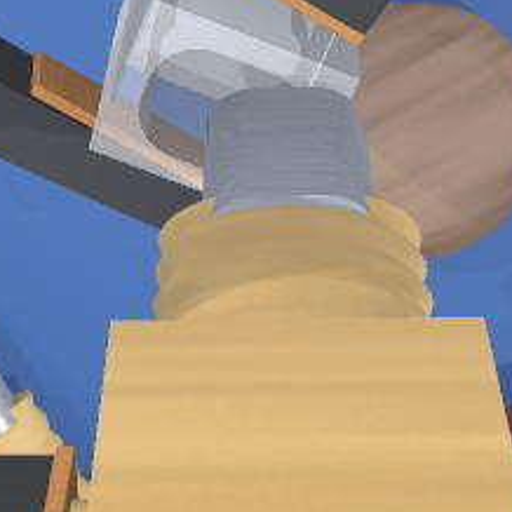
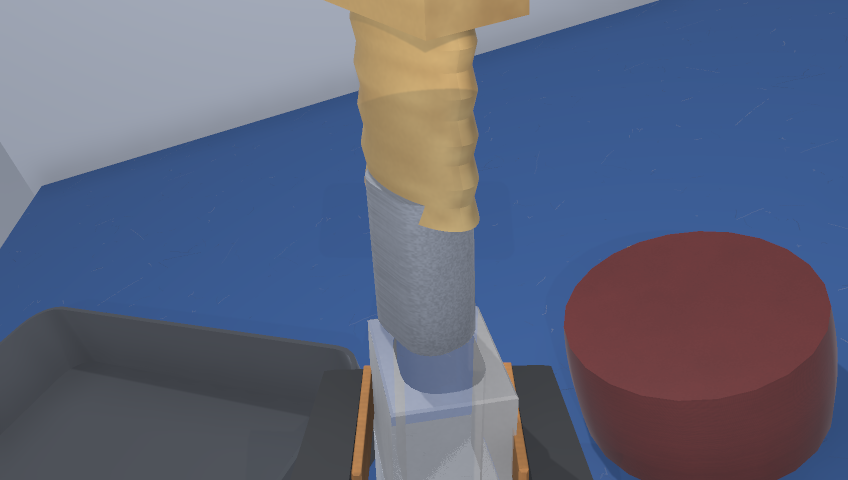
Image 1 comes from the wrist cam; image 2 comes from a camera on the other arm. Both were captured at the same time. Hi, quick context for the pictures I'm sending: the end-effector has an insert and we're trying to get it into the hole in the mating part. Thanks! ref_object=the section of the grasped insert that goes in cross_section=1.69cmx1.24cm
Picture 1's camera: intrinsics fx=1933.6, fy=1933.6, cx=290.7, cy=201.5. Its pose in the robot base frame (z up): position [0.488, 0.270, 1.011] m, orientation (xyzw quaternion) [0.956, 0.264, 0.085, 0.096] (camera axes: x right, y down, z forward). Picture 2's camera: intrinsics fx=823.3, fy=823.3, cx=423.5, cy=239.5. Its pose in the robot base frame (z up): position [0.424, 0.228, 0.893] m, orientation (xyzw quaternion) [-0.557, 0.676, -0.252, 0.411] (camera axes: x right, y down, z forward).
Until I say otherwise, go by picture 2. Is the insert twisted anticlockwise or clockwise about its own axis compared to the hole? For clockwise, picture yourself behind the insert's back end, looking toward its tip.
anticlockwise
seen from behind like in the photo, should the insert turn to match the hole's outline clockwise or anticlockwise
clockwise
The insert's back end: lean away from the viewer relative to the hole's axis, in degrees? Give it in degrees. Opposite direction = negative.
0
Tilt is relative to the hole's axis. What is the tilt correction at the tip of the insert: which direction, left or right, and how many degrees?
Left, 2°
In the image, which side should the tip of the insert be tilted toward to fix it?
Left
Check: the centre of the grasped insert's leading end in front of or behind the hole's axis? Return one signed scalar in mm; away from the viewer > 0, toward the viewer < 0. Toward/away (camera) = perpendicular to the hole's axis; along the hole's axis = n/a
+6.6
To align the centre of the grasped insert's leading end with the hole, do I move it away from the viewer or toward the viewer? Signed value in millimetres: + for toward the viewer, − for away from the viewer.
+6.6
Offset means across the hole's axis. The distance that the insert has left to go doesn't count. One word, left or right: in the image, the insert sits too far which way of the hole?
left
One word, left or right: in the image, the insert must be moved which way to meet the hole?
right
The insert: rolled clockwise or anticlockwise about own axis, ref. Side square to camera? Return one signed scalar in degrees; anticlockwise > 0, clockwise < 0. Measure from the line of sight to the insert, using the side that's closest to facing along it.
+33
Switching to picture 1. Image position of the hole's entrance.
(223, 116)
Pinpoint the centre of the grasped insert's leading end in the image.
(285, 138)
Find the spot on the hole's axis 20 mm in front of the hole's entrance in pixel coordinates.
(215, 204)
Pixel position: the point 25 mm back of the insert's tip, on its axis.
(290, 248)
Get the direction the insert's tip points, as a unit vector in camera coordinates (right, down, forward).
[-0.02, -0.44, 0.90]
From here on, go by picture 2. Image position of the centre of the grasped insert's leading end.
(426, 325)
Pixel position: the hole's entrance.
(438, 355)
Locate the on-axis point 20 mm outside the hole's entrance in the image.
(438, 245)
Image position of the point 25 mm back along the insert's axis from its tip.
(418, 187)
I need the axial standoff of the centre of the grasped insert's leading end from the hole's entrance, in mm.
0.8
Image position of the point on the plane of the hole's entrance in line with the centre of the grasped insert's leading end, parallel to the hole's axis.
(426, 329)
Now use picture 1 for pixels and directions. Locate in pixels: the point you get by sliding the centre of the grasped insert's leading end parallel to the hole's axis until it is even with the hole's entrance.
(285, 135)
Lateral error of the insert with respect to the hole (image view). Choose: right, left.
Right
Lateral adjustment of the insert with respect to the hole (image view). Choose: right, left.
Left
